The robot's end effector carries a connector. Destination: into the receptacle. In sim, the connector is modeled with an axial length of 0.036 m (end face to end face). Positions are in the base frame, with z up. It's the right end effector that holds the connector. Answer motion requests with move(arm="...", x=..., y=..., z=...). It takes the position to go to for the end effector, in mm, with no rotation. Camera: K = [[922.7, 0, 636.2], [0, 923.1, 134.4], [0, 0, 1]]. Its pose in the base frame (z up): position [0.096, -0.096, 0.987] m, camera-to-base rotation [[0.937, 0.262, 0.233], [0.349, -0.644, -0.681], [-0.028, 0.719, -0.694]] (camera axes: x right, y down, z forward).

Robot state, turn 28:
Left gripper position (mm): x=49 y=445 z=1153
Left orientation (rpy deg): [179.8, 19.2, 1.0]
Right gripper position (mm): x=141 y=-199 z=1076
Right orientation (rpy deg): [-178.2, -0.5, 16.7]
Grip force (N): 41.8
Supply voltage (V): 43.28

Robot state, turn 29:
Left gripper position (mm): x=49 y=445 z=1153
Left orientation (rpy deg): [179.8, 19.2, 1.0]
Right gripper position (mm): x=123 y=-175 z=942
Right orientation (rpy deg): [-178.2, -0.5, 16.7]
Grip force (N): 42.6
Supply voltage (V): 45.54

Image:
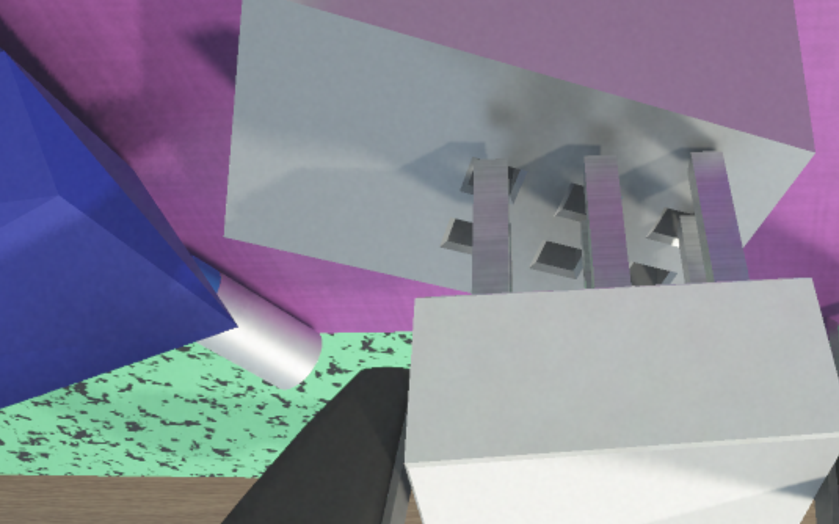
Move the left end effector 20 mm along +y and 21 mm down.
move(arm="left", x=49, y=465, z=1132)

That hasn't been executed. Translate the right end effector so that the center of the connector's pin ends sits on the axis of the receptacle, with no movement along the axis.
move(arm="right", x=123, y=-185, z=942)
